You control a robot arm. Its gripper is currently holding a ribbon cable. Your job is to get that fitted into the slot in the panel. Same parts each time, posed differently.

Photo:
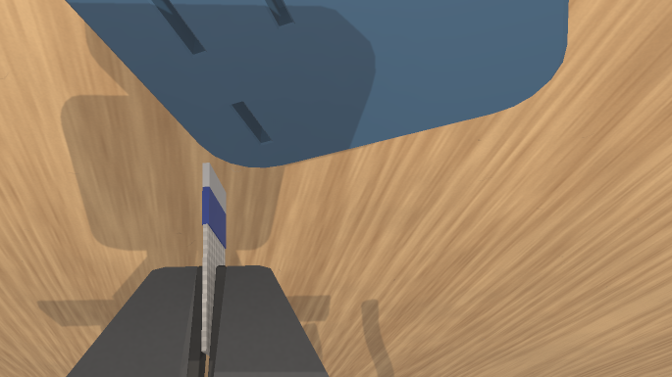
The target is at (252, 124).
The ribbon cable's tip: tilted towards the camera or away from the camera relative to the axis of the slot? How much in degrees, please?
Towards, 5°
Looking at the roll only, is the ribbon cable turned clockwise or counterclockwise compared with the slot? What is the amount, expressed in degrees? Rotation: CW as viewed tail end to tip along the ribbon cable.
Clockwise, 15°
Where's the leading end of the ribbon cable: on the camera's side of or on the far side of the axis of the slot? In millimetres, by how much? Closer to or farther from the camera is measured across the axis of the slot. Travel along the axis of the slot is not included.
Camera's side, 1.2 mm
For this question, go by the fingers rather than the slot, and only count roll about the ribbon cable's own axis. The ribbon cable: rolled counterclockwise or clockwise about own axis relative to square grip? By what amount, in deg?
Counterclockwise, 6°
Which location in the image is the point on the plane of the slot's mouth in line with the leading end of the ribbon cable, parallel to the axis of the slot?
(219, 117)

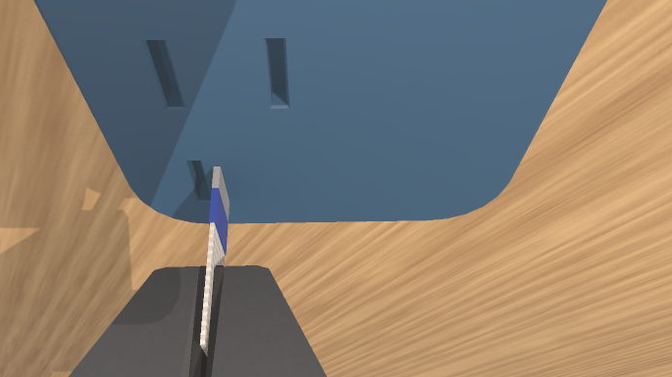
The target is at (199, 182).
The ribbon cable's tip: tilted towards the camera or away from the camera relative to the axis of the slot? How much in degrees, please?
0°
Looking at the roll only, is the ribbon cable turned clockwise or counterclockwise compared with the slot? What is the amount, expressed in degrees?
0°
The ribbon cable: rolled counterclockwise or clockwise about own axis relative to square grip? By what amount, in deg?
0°
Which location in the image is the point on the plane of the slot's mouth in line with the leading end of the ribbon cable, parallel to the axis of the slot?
(222, 184)

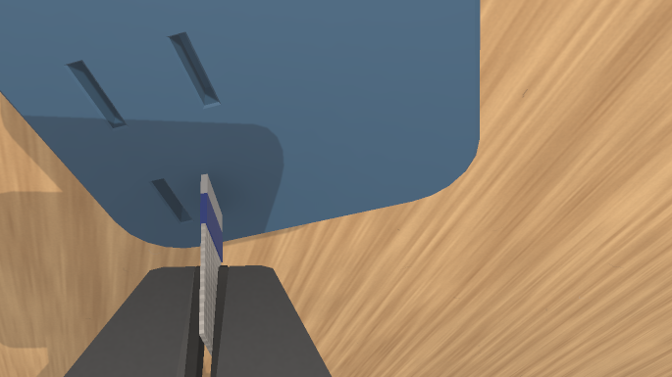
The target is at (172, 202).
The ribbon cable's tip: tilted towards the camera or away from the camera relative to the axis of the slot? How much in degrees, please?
Away, 2°
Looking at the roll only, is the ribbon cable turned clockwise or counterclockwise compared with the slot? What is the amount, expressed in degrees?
Clockwise, 8°
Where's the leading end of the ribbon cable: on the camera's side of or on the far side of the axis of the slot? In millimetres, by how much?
Camera's side, 2.8 mm
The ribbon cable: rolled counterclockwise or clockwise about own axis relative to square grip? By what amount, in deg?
Counterclockwise, 5°
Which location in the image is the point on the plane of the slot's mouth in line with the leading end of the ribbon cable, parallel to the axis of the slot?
(212, 194)

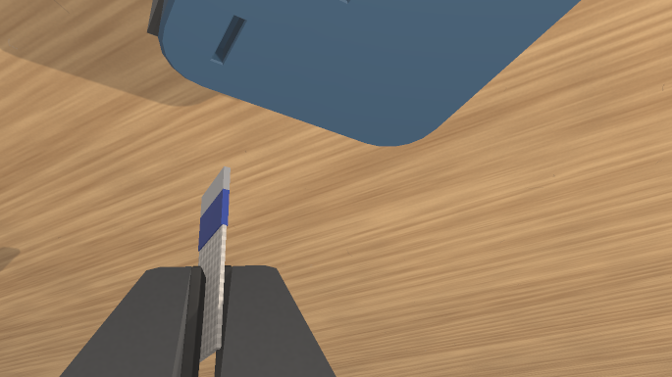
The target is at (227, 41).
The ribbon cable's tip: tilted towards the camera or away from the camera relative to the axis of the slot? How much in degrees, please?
Towards, 2°
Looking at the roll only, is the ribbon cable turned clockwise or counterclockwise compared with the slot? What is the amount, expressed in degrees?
0°
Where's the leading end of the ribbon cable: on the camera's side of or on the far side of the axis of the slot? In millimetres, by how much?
Far side, 2.4 mm
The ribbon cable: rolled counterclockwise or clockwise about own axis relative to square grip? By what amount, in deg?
Clockwise, 29°
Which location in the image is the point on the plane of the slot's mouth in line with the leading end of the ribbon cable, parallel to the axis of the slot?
(226, 51)

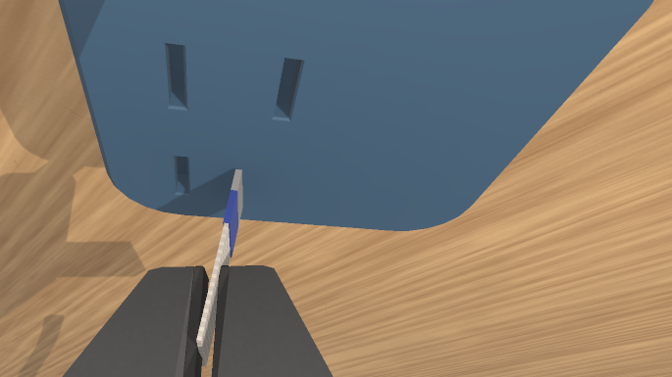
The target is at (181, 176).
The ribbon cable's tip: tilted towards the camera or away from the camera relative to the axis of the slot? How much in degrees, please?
Away, 5°
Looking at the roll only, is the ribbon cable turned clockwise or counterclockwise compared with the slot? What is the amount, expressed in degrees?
Counterclockwise, 5°
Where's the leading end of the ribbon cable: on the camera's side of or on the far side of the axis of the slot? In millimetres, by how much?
Far side, 0.2 mm
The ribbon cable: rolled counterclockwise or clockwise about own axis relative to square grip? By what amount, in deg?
Clockwise, 6°
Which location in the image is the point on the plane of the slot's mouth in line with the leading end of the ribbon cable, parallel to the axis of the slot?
(239, 183)

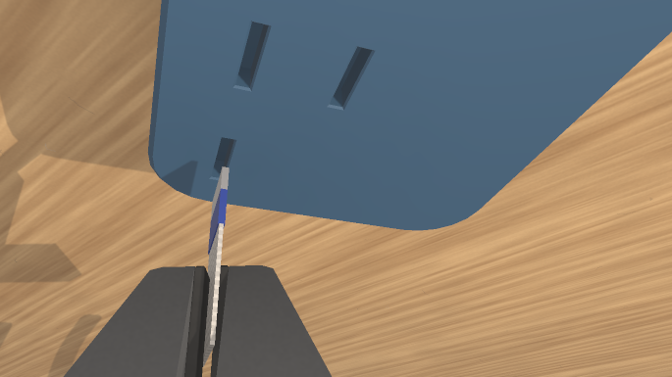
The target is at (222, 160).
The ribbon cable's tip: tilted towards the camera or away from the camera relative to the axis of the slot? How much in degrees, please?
0°
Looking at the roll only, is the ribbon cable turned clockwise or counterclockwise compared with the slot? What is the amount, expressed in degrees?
0°
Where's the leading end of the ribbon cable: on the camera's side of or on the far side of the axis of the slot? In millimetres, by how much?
Far side, 0.1 mm
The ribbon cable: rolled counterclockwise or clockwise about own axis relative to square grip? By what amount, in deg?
Clockwise, 18°
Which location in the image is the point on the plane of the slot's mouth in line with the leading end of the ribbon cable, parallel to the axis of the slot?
(222, 160)
